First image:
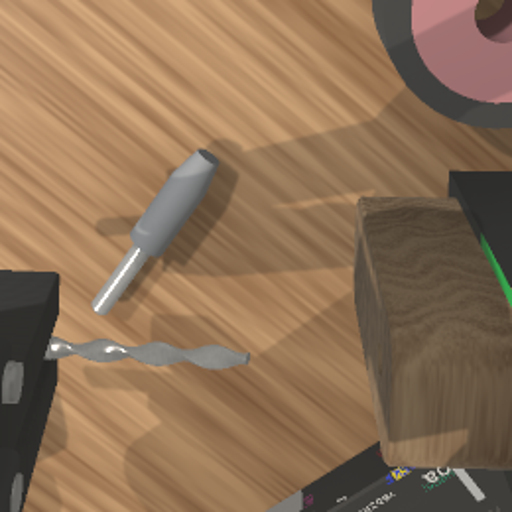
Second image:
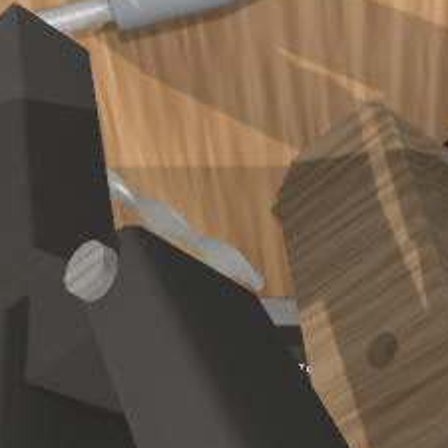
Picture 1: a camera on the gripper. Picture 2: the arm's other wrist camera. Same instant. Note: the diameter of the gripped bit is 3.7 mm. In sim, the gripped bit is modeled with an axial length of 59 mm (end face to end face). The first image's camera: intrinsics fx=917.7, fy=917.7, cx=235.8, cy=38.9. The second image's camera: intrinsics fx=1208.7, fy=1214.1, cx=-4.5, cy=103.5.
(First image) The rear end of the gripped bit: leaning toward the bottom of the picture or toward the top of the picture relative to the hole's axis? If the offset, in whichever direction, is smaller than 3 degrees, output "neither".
neither
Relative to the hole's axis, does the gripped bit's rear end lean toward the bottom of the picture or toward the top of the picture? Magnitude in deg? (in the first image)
Up, 2 degrees
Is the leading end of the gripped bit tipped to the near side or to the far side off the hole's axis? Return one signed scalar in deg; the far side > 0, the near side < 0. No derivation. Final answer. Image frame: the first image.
-11
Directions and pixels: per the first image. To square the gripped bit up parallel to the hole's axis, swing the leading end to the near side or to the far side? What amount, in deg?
Far side, 11 degrees
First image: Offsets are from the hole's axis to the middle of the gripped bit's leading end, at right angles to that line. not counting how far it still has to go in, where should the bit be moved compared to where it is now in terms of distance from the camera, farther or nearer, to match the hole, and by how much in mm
nearer, 1.6 mm
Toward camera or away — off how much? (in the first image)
1.6 mm away from the camera.
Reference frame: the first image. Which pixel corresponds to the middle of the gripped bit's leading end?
(247, 358)
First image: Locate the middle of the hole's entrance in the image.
(379, 358)
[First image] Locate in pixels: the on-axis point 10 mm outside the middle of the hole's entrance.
(314, 357)
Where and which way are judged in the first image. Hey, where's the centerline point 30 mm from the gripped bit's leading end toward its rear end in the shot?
(68, 348)
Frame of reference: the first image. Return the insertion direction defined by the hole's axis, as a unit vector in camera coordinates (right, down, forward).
[1.00, 0.01, -0.03]
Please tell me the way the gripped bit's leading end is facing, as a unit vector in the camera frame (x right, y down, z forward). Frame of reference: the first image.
[0.98, -0.02, -0.22]
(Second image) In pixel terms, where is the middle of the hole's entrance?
(382, 350)
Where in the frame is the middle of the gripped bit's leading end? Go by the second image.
(258, 281)
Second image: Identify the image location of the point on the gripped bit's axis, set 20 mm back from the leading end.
(127, 197)
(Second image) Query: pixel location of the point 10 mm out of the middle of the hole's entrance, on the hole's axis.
(326, 318)
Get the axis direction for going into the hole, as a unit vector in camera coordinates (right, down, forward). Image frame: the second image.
[0.81, 0.47, 0.36]
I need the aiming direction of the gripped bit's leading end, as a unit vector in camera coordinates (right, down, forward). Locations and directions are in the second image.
[0.83, 0.53, 0.18]
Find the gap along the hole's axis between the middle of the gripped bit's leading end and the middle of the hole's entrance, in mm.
20.3 mm
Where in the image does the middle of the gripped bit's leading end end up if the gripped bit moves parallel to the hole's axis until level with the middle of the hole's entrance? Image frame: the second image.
(373, 347)
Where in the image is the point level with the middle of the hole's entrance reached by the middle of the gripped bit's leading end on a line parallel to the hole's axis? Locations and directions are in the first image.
(378, 361)
